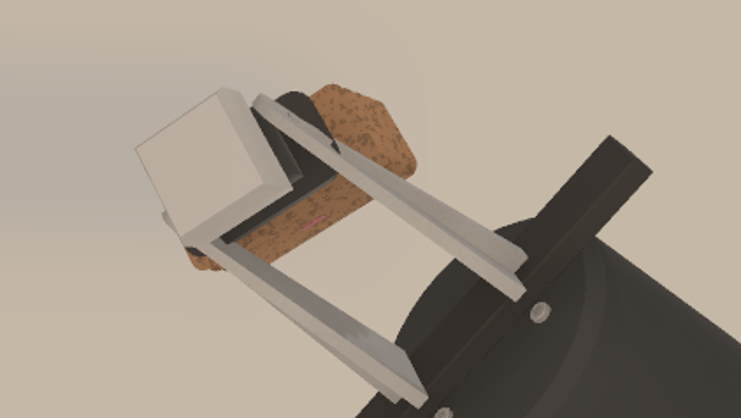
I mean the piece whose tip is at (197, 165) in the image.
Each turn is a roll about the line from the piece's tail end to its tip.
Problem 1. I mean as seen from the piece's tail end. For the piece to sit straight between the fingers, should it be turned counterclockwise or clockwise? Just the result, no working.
Clockwise
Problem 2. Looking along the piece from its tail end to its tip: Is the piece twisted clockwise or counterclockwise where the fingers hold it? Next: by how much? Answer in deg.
18° counterclockwise
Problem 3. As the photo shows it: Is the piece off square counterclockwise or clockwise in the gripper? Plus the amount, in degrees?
18° clockwise
